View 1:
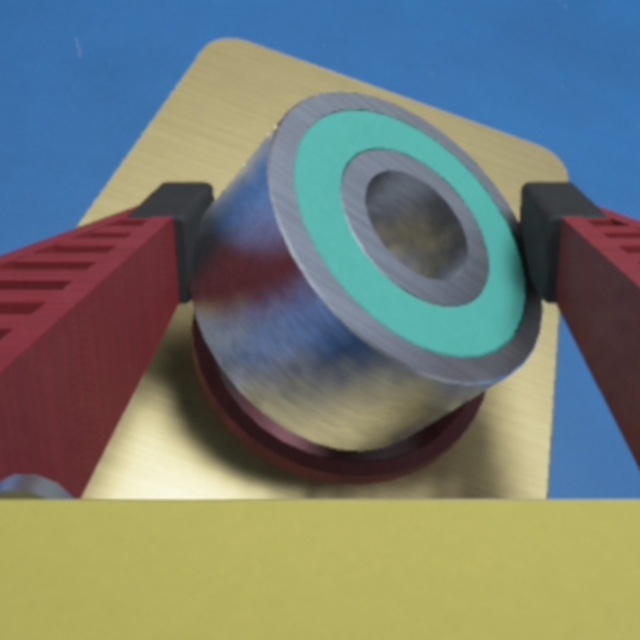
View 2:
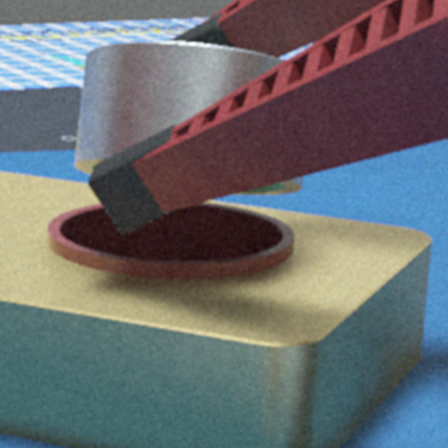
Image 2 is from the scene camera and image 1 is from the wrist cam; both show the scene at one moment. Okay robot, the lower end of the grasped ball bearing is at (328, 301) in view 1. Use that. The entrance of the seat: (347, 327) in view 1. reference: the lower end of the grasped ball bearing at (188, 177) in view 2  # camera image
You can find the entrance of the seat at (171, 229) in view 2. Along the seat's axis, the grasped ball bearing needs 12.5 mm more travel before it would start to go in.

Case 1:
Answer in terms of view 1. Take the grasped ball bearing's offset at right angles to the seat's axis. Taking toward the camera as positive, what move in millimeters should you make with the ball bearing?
-5.5 mm

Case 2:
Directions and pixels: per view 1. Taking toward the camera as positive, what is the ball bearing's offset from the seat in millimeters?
5.5 mm

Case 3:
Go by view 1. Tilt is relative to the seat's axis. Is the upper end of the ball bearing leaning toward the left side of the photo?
No

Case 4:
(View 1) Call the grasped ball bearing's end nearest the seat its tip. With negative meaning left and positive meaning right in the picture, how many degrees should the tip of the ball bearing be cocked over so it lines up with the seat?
20°

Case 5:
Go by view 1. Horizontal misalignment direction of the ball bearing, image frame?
left
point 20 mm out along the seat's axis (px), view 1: (377, 255)
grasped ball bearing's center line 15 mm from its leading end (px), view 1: (387, 250)
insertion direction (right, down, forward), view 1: [-0.24, 0.66, 0.71]
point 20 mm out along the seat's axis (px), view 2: (174, 133)
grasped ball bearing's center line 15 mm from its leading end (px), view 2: (195, 103)
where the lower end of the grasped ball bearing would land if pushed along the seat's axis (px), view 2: (186, 238)
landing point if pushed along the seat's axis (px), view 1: (313, 344)

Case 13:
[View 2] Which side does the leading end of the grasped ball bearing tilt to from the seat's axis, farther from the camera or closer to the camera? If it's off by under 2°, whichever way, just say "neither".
closer

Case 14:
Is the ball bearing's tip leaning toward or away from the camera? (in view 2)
It's leaning toward the camera.
